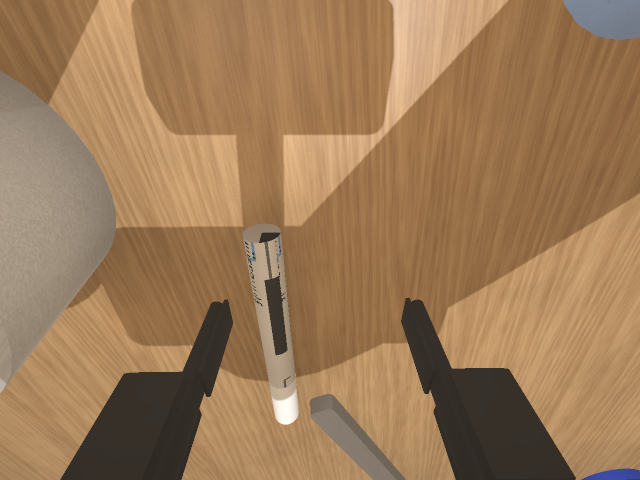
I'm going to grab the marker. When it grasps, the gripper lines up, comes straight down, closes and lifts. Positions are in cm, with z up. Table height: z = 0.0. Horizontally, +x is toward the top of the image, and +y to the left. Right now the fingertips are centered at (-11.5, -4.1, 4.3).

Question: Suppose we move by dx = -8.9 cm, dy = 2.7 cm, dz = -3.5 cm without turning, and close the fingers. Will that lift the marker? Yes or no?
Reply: Yes

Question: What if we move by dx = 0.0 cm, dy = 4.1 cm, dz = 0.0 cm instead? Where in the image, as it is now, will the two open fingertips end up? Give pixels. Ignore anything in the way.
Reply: (111, 312) and (285, 310)

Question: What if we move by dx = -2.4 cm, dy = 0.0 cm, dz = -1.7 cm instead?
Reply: (249, 323) and (385, 321)
